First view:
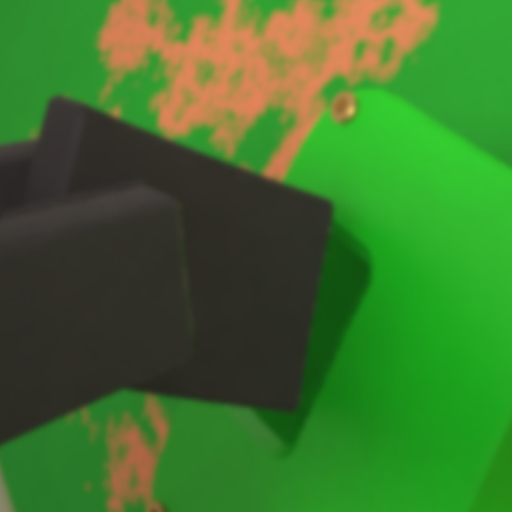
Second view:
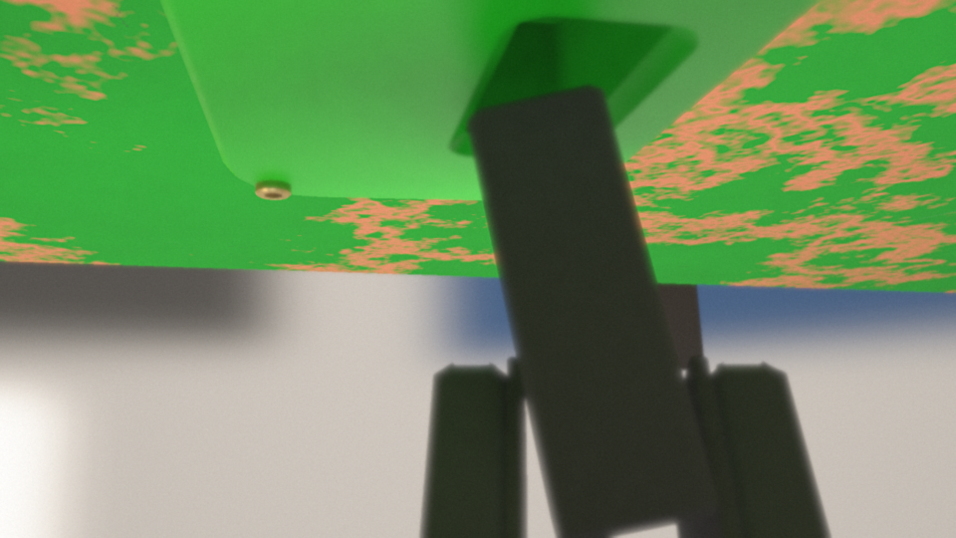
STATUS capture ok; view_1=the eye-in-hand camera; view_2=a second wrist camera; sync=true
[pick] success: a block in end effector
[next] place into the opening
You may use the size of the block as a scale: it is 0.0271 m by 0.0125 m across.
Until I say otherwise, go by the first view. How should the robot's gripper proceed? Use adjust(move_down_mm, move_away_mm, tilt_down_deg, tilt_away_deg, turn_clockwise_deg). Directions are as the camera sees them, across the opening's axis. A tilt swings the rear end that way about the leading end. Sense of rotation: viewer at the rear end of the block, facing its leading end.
adjust(4.2, 2.6, -4, -10, 16)

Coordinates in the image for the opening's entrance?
[291, 331]

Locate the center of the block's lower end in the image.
[291, 297]

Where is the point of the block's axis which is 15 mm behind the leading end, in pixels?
[195, 274]

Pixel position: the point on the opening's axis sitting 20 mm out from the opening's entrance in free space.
[181, 298]

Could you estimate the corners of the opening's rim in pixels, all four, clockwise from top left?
[307, 215], [366, 265], [281, 450], [225, 391]

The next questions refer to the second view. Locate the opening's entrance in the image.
[554, 104]

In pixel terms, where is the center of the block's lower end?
[534, 156]

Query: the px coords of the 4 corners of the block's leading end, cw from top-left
[472, 110], [594, 83], [579, 190], [490, 209]

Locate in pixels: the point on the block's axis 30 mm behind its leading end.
[603, 441]

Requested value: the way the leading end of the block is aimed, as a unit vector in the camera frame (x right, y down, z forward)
[-0.20, -0.94, 0.28]

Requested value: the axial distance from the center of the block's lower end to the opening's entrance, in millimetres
3.8 mm

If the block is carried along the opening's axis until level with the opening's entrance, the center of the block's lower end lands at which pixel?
[532, 122]

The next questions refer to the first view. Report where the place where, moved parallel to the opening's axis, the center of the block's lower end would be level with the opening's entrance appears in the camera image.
[309, 304]

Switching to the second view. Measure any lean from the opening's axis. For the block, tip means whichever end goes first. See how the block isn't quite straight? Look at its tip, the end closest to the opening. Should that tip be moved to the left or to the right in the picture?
Right

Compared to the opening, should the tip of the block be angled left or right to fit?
Right.
